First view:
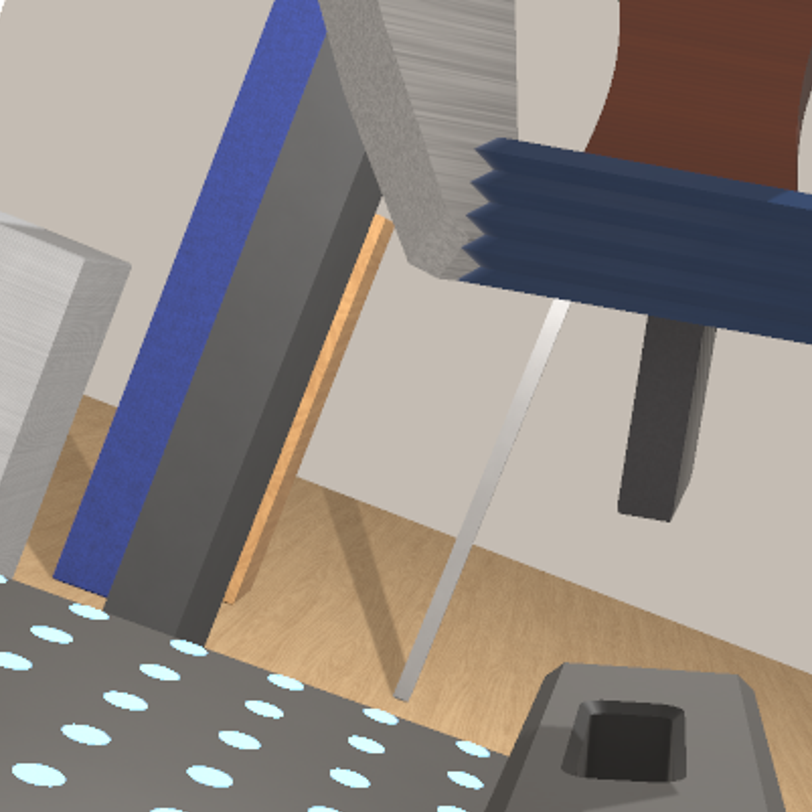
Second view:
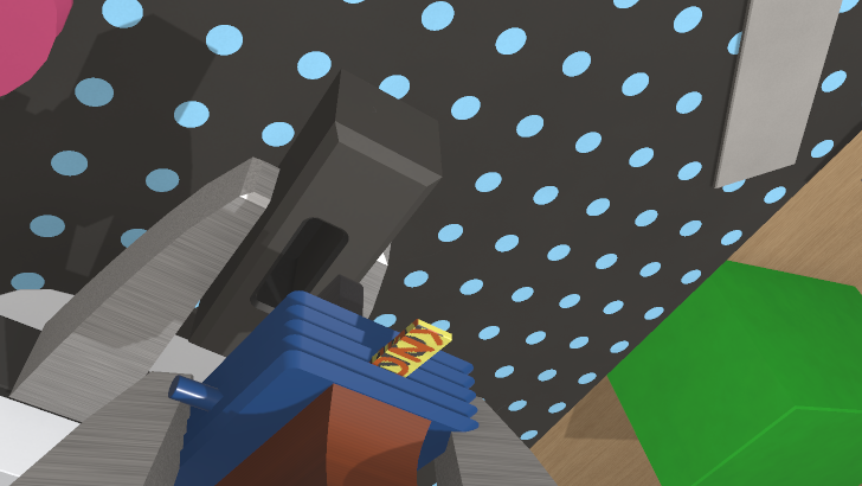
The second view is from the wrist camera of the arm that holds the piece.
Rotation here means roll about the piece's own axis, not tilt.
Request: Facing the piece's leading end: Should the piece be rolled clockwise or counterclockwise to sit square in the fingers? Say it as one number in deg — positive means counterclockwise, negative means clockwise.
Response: -29
